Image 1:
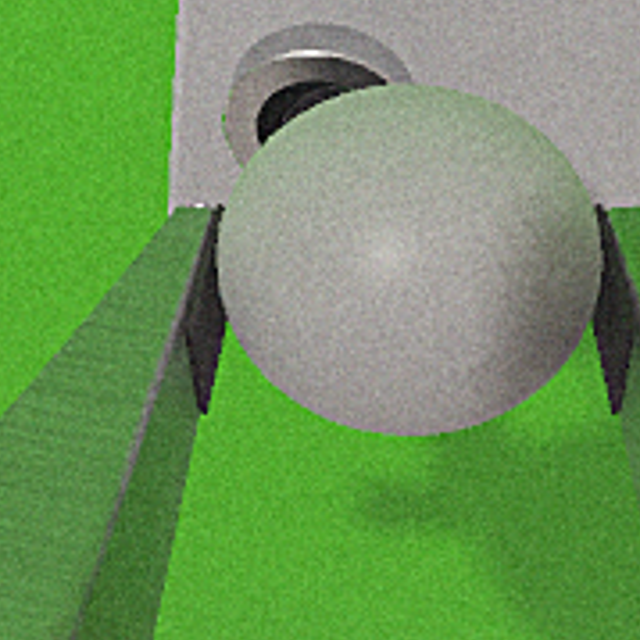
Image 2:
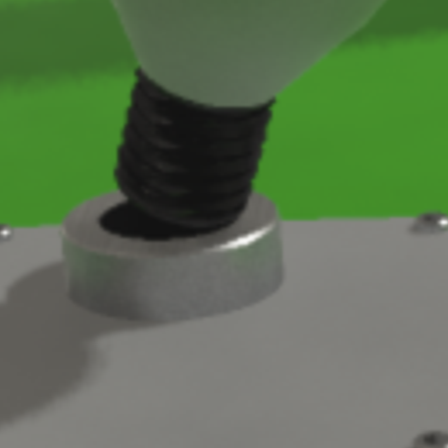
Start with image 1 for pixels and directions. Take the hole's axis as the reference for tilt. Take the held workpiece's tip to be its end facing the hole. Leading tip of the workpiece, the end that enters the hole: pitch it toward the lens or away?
Toward the lens
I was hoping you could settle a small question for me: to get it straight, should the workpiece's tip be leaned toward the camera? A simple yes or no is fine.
Yes
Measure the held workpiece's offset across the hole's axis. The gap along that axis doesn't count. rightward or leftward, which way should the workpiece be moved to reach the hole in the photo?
leftward
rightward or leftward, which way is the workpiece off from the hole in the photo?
rightward
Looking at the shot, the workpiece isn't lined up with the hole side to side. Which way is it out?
Right
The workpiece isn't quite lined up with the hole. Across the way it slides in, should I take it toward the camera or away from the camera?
away
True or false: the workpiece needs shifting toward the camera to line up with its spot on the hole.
False
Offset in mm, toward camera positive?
2.0 mm
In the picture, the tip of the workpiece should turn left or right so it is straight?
right
